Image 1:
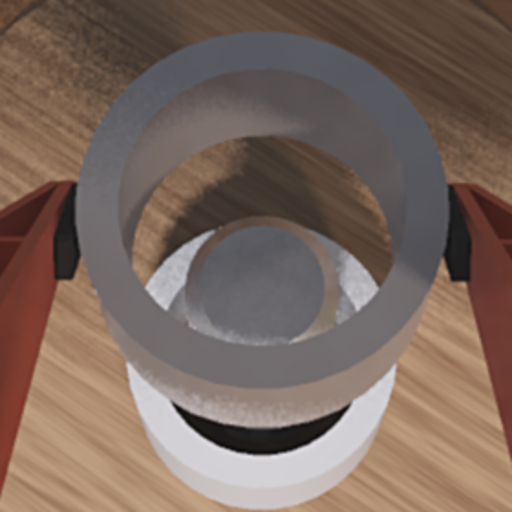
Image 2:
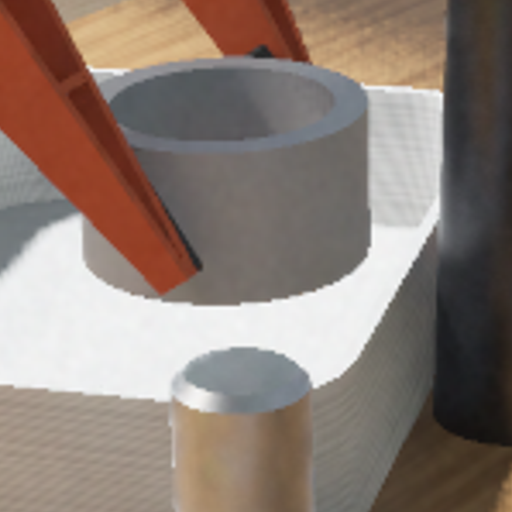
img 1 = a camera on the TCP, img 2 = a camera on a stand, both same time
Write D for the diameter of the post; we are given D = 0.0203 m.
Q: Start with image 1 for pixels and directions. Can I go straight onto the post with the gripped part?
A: Yes. It's lined up and straight, so guide it straight on.
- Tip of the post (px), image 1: (262, 286)
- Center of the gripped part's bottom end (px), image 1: (262, 258)
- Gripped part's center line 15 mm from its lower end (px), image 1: (262, 220)
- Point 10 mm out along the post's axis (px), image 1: (262, 264)
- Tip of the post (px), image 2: (240, 370)
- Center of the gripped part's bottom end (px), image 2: (226, 250)
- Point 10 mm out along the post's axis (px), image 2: (238, 305)
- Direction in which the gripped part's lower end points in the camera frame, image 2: [0.04, 0.92, 0.39]
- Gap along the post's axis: 1.82 cm
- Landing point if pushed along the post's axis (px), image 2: (230, 368)
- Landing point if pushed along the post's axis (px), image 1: (262, 297)
